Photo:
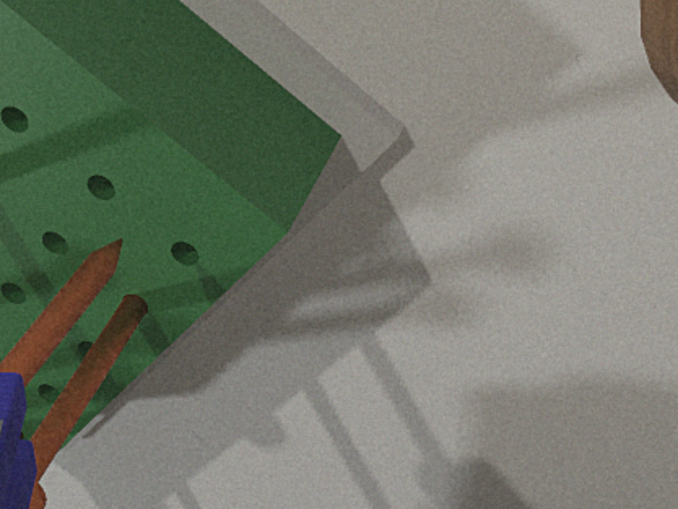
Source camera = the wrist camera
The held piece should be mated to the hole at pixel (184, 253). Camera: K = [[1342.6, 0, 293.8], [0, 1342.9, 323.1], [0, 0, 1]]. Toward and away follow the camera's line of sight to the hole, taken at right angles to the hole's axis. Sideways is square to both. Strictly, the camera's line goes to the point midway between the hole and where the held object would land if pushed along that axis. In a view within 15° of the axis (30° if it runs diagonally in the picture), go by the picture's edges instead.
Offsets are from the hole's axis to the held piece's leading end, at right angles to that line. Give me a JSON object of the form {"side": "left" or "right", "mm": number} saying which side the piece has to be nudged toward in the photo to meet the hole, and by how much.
{"side": "right", "mm": 8.8}
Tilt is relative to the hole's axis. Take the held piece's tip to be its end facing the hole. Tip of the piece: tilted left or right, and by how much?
Right by 2.4°
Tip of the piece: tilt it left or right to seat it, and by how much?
Left by 2.4°
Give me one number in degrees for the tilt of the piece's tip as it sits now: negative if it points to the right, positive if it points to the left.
-2.4°
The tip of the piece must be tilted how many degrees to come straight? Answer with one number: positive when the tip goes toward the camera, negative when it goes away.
+3.7°
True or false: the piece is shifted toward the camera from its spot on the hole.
True
